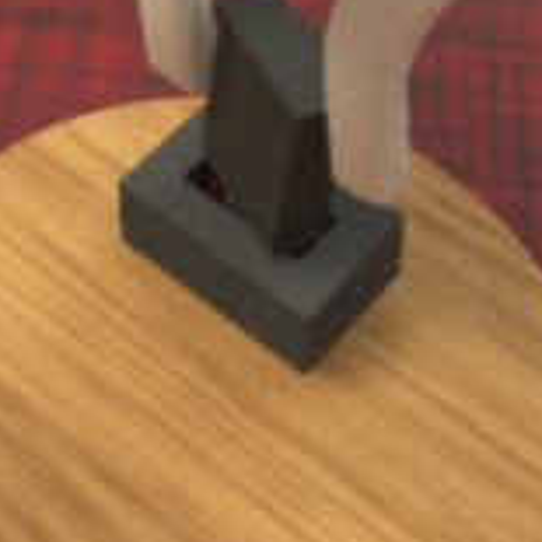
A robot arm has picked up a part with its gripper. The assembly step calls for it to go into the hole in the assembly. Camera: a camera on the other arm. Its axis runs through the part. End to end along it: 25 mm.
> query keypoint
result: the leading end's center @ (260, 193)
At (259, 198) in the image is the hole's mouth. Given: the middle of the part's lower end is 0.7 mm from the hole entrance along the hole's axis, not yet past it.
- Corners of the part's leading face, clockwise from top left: (198, 149), (250, 130), (325, 240), (270, 261)
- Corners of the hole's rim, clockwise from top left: (181, 178), (222, 139), (340, 219), (299, 261)
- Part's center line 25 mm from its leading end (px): (284, 49)
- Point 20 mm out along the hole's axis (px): (261, 86)
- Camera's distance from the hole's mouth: 22.6 cm
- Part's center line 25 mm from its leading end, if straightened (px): (262, 51)
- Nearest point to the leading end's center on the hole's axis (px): (259, 194)
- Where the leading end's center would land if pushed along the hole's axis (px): (260, 197)

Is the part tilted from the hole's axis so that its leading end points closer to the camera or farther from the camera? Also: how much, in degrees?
Closer, 1°

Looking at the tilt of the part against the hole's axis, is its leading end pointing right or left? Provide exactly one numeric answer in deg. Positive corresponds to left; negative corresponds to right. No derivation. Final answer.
6

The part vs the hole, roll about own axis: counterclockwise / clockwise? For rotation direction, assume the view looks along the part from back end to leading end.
Clockwise

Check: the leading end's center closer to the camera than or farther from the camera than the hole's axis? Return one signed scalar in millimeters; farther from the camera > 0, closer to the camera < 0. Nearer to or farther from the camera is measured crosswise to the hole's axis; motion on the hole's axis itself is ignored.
0.1

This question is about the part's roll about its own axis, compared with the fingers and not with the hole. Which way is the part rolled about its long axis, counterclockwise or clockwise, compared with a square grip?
Clockwise
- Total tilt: 6°
